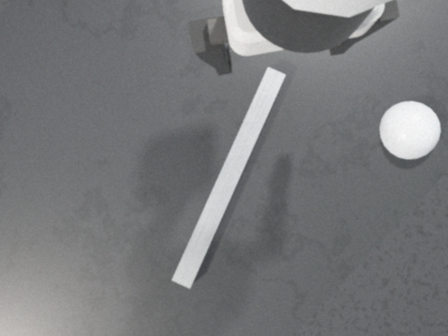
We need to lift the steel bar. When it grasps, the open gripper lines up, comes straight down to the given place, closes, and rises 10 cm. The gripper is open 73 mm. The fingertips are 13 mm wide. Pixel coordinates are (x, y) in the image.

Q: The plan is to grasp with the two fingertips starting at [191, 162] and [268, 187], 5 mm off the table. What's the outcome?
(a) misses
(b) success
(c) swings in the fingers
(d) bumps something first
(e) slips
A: b
